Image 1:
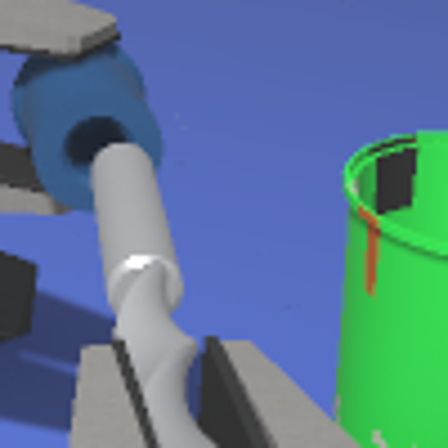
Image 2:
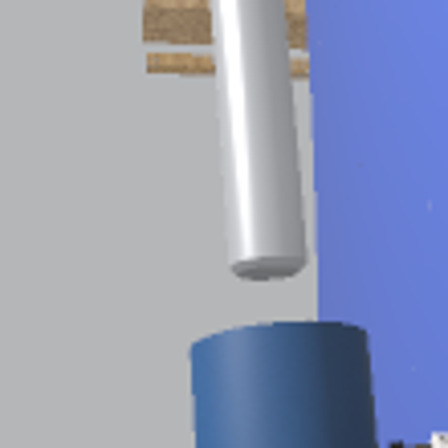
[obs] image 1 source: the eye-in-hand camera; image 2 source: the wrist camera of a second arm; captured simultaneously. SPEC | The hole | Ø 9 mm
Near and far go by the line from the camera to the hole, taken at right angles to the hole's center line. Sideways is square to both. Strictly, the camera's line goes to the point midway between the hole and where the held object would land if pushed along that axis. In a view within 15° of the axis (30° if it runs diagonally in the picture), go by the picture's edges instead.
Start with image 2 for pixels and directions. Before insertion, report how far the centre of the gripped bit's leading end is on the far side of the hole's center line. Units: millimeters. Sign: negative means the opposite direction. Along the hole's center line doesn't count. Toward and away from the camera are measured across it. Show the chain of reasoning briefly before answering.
Image 2: leading end at (268, 273), hole at (278, 344)
Image 1: leading end at (121, 170), hole at (98, 151)
Let g be the gap along the axis, d the offset away from image 2's camera, and s the offset to the right in image 2
s ≈ -0.5 mm
In image 2 it looks 7.9 mm out along the axis: 0.97 g - 0.23 d = 7.9
In image 1 it looks 2.0 mm across the axis (right is positive): 0.85 d - 0.52 s = 2.0
Solving: g = 8.6 mm, d = 2.0 mm
So: 2.0
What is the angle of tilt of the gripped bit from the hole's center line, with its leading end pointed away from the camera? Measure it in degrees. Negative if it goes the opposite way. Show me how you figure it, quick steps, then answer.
Leading end at (268, 273)
30 mm back along its center line: (248, 23)
If it were straight, that would be at (245, 31)
The difference has a component of 8.2 px closer to the camera
At about 3.9 px/mm, that's 8.2 / 3.9 = 2.1 mm
Its tail end leans asin(2.1 / 30) = 4° that way, so its leading end points farther from the camera
So: 4
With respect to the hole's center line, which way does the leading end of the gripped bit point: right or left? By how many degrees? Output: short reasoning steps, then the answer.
Leading end at (268, 273)
30 mm back along its center line: (248, 23)
If it were straight, that would be at (245, 31)
The difference has a component of 4.1 px right
At about 8.42 px/mm, that's 4.1 / 8.42 = 0.5 mm
Its tail end leans asin(0.5 / 30) = 1° that way, so its leading end points left
So: 1 deg left
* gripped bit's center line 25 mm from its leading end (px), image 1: (135, 238)
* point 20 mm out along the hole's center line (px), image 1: (117, 200)
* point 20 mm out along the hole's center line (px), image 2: (263, 169)
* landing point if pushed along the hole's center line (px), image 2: (275, 348)
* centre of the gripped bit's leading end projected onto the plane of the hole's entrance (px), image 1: (113, 151)
